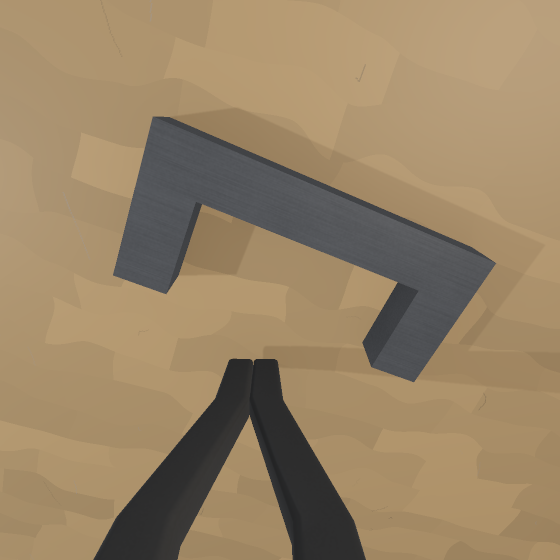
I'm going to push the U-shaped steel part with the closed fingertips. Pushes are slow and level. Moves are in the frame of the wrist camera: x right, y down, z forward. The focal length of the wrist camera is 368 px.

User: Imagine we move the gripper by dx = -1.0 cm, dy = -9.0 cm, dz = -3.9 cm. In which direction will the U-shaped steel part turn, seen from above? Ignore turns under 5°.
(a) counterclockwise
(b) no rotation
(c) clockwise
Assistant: c
